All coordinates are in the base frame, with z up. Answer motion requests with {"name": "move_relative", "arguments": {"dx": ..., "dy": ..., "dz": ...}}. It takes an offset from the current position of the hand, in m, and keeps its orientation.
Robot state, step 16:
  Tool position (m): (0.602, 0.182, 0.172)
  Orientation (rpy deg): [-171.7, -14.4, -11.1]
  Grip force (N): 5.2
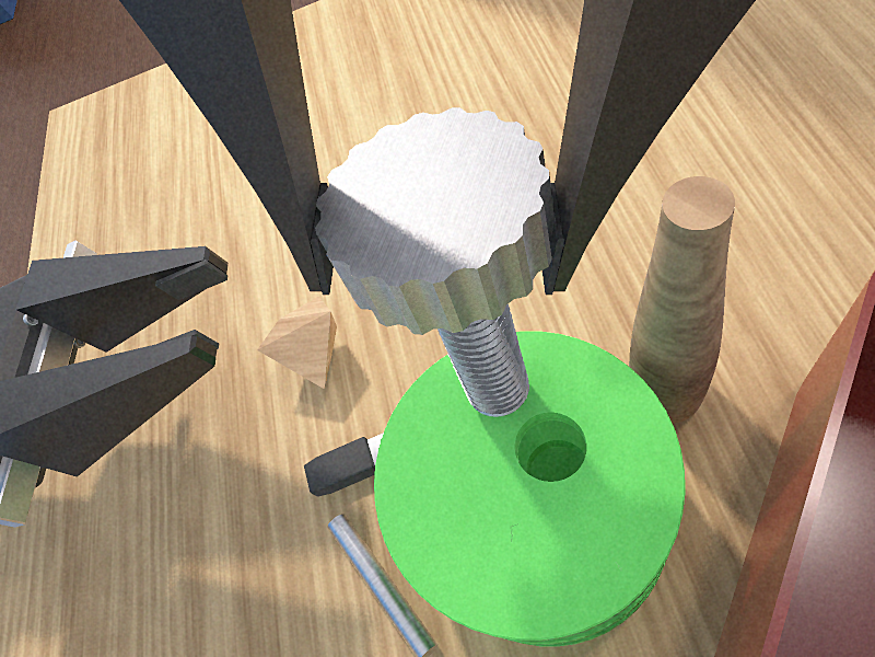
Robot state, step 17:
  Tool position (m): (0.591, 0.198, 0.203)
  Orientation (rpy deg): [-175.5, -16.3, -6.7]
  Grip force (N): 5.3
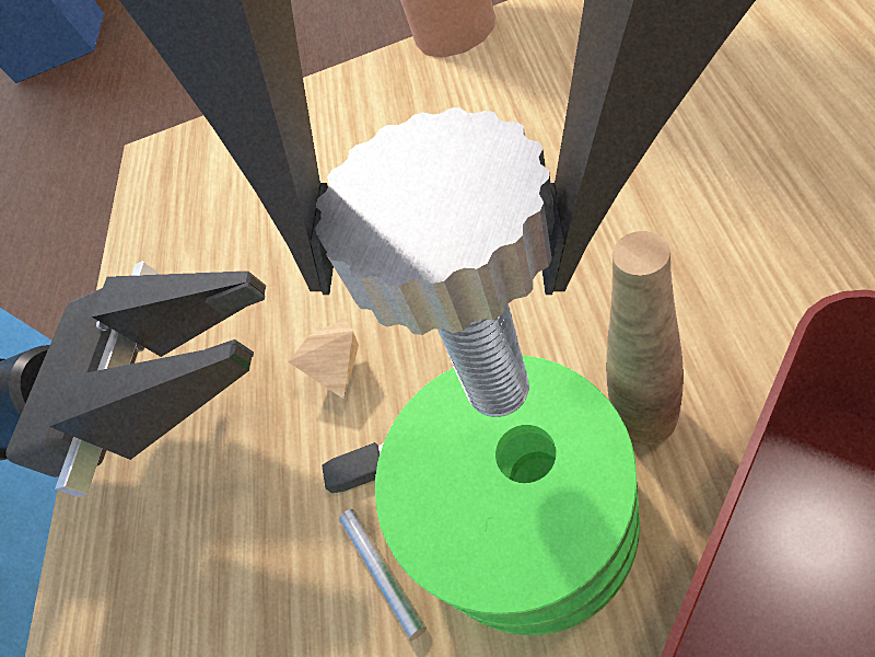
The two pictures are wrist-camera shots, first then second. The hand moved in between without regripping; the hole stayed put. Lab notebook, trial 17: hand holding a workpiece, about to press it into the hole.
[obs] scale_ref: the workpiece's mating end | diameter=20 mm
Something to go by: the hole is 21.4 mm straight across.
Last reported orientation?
[-175.5, -16.3, -6.7]
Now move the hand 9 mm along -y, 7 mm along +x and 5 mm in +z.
{"name": "move_relative", "arguments": {"dx": 0.007, "dy": -0.009, "dz": 0.005}}
